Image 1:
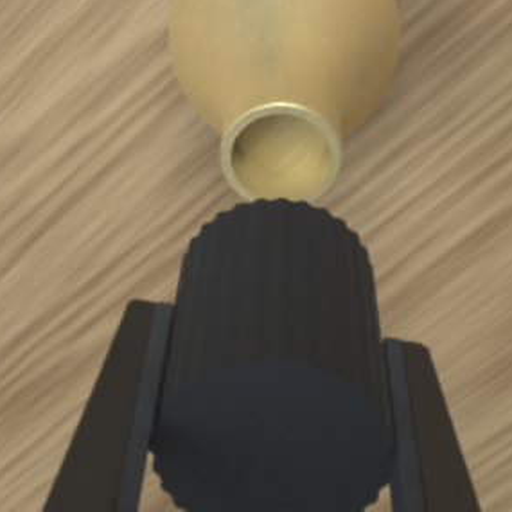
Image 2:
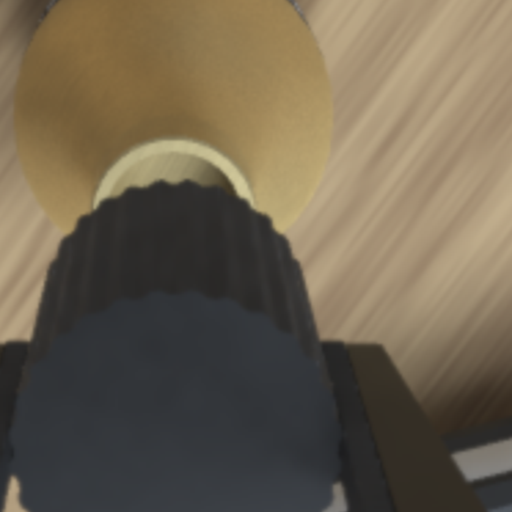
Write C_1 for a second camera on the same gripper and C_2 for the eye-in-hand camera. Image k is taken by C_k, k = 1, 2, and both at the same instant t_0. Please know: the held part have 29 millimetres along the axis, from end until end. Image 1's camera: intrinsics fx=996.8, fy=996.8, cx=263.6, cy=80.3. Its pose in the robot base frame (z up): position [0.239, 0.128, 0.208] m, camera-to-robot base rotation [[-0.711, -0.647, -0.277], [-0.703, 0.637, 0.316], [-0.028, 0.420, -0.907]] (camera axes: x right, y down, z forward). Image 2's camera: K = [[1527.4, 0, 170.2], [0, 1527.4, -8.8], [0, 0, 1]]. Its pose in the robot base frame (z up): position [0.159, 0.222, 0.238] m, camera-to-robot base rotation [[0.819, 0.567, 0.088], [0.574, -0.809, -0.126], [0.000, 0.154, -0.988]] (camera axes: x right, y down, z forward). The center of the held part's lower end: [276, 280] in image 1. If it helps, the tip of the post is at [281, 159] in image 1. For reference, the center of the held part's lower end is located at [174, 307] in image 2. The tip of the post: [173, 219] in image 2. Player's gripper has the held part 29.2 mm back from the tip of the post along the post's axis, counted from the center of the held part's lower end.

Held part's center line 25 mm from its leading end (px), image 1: [272, 428]
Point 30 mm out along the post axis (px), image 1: [278, 278]
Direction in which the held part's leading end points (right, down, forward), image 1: [0.03, -0.42, 0.91]
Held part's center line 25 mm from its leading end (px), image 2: [175, 428]
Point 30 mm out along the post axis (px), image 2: [174, 319]
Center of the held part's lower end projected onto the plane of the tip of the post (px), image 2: [174, 211]
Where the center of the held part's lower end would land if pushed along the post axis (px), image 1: [279, 163]

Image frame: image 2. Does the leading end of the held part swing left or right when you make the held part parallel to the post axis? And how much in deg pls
0.0°
